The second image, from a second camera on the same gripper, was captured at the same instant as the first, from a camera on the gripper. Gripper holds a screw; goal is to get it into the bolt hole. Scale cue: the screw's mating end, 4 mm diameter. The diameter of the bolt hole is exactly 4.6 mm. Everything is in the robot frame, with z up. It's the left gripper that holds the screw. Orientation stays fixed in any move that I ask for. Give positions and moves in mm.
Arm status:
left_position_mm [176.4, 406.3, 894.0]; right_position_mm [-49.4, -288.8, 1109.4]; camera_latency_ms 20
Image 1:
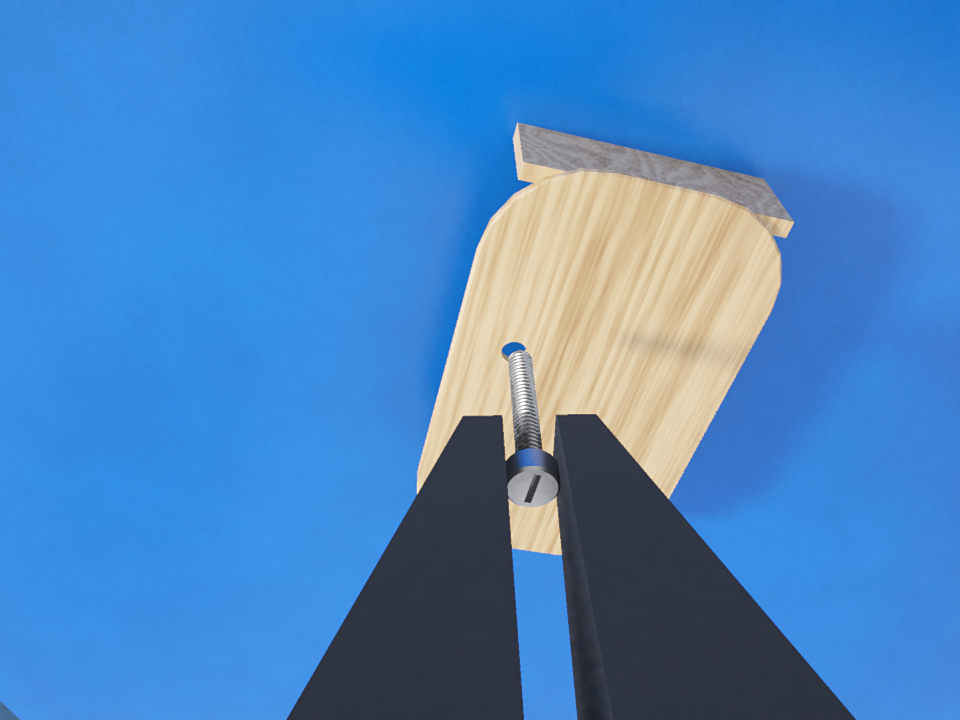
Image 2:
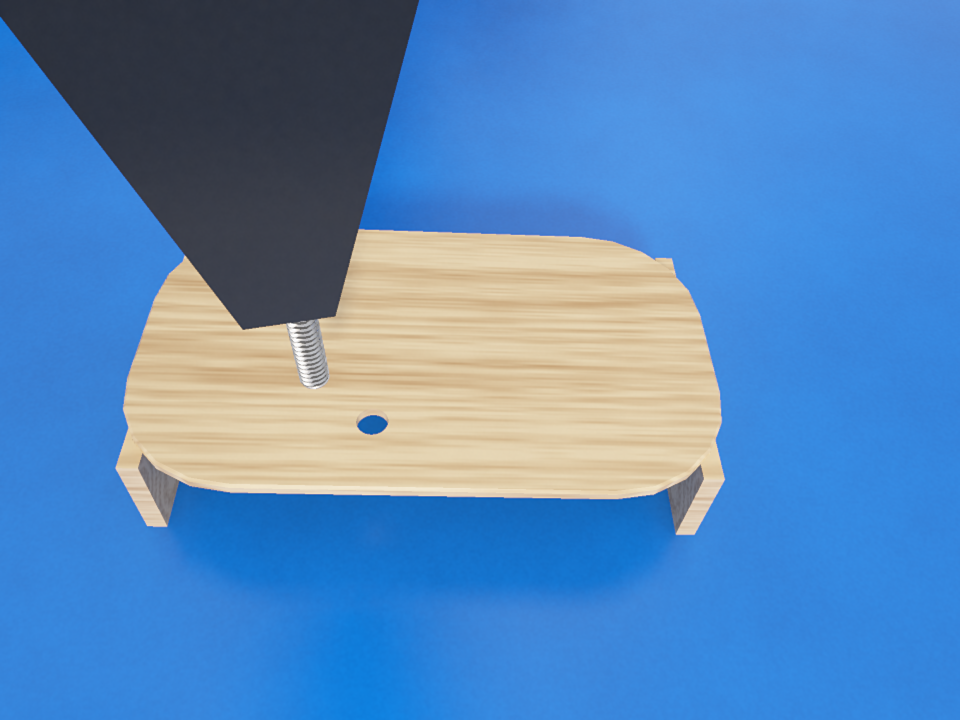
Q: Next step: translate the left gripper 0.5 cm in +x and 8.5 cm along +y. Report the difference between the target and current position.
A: [5.0, 85.0, 0.0]
